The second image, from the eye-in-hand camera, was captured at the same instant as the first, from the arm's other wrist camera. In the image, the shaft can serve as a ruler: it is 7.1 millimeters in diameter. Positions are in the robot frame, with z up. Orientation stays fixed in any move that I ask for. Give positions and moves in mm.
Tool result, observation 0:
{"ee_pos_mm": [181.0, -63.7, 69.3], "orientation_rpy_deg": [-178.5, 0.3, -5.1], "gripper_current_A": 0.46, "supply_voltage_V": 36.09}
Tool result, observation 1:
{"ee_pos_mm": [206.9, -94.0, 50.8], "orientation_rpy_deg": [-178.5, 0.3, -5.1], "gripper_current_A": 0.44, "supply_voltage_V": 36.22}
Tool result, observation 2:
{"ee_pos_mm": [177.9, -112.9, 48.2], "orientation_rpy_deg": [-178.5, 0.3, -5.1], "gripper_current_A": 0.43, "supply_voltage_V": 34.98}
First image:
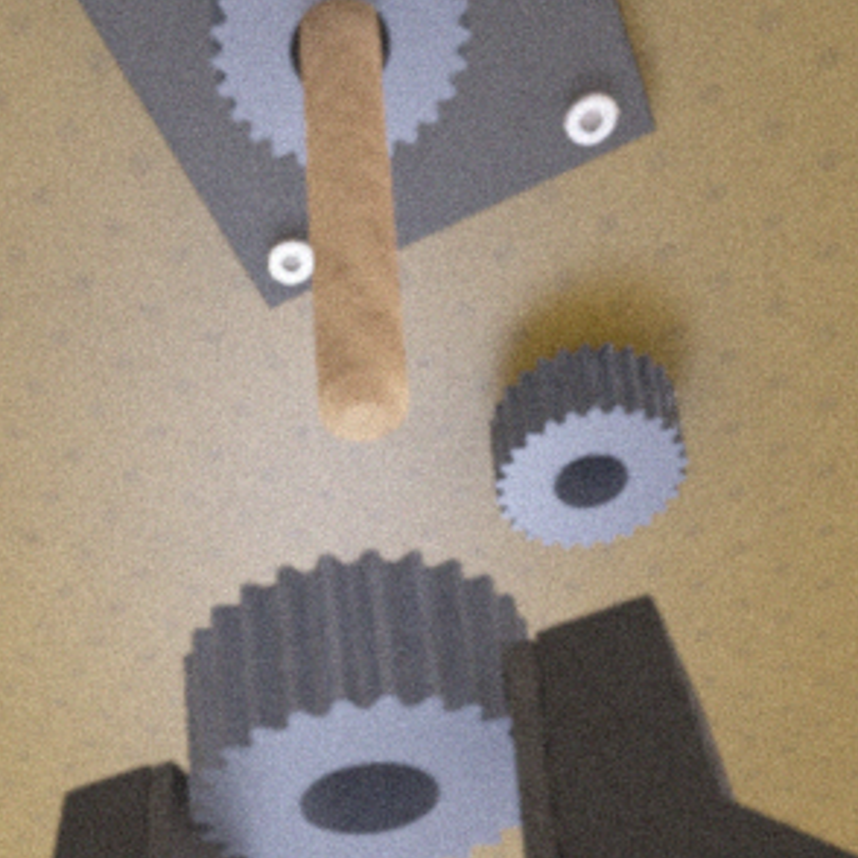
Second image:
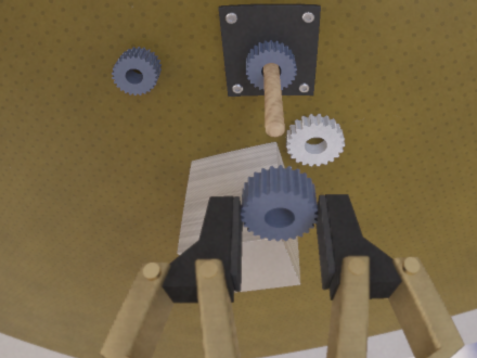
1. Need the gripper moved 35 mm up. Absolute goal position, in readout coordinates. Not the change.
[177.9, -112.9, 83.2]
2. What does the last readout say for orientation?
[-178.5, 0.3, -5.1]
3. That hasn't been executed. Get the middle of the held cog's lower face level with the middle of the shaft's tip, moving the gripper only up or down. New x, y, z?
[177.9, -112.9, 22.3]
